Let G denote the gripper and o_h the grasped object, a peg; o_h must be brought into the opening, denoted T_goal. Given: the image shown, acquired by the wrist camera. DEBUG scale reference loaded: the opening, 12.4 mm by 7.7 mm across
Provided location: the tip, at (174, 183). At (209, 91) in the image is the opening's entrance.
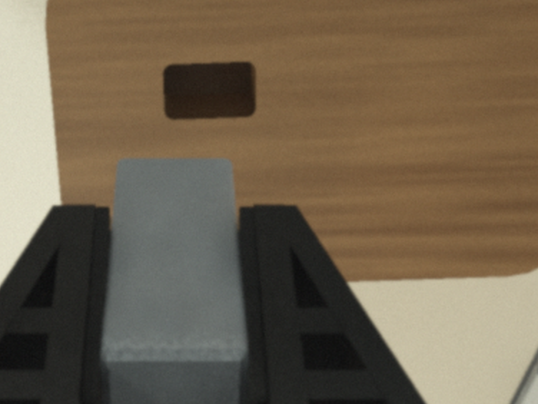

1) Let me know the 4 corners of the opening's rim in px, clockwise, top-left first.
(162, 64), (255, 61), (256, 117), (164, 120)
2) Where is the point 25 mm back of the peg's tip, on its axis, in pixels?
(174, 345)
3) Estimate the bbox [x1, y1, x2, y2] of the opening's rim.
[162, 61, 256, 120]
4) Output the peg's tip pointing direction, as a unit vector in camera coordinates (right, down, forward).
[0.00, -0.60, 0.80]
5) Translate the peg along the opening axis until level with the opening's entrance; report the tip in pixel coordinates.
(173, 73)
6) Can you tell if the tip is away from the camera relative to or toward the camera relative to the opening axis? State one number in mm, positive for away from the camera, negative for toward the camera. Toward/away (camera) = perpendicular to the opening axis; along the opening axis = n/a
-2.8
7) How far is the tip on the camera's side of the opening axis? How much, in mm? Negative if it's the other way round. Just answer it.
2.8
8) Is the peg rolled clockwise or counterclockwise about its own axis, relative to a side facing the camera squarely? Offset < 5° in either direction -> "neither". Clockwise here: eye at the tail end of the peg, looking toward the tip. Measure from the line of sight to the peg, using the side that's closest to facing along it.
neither
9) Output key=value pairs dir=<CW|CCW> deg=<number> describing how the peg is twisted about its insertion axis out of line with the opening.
dir=CW deg=2
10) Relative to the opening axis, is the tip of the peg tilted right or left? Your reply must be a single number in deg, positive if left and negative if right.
-1
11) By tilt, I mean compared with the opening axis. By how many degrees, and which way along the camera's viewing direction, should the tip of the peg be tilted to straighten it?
10° away from the camera
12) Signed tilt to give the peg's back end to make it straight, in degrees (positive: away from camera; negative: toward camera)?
-10°
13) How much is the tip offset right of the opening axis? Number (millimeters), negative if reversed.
-4.7
